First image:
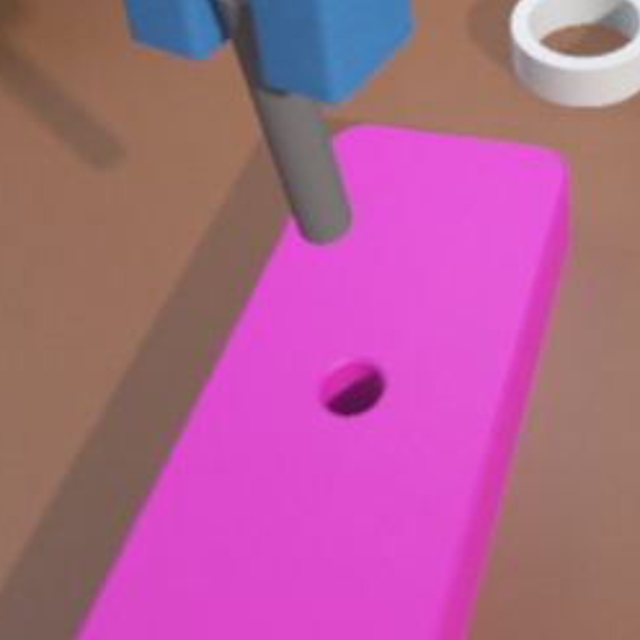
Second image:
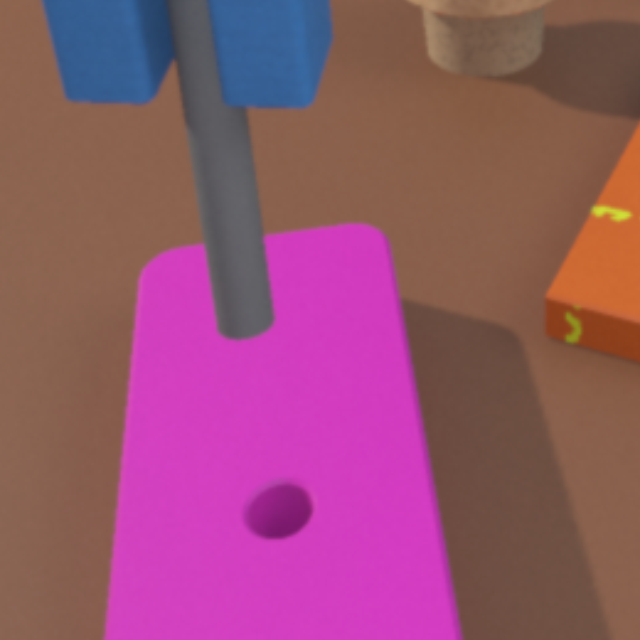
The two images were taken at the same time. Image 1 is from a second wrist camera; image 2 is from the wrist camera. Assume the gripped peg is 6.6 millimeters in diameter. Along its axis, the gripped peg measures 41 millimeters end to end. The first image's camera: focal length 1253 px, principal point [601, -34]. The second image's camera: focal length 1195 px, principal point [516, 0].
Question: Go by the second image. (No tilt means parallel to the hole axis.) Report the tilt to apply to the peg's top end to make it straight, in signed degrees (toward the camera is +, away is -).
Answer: +9°
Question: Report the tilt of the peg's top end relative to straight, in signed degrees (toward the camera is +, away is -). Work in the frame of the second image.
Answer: -9°
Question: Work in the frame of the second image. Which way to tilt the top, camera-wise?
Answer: Toward the camera.
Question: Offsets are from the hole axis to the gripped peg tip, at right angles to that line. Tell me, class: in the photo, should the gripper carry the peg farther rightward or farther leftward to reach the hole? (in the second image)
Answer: It should carry it farther rightward.
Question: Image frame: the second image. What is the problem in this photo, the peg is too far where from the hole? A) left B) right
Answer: A
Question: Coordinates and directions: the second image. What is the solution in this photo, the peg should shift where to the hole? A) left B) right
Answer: B
